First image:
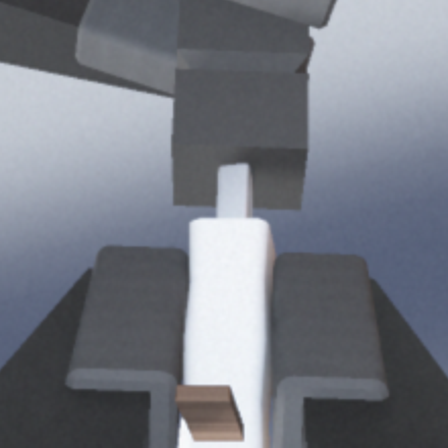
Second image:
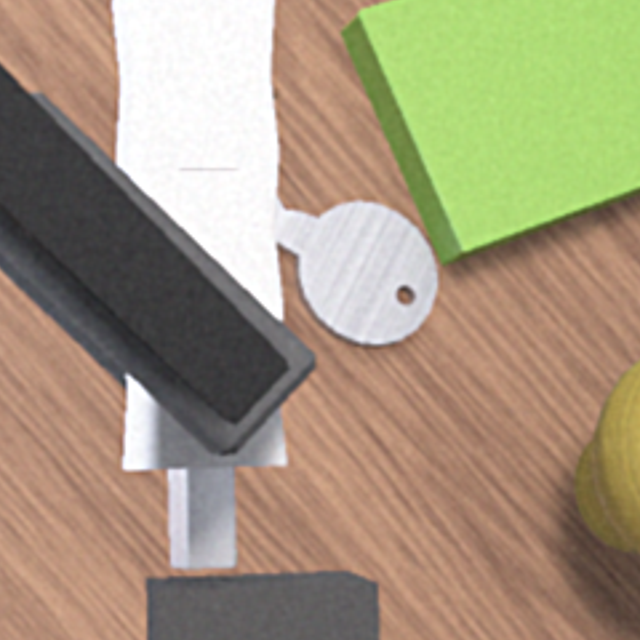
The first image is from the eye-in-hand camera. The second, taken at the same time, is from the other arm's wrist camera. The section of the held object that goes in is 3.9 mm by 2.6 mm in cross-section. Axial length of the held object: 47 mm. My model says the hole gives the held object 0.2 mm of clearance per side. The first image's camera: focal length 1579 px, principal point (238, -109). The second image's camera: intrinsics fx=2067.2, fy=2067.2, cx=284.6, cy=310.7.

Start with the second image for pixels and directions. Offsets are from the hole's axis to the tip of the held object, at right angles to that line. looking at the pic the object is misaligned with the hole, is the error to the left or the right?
to the left
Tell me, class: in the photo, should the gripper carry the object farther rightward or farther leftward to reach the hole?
It should carry it farther rightward.
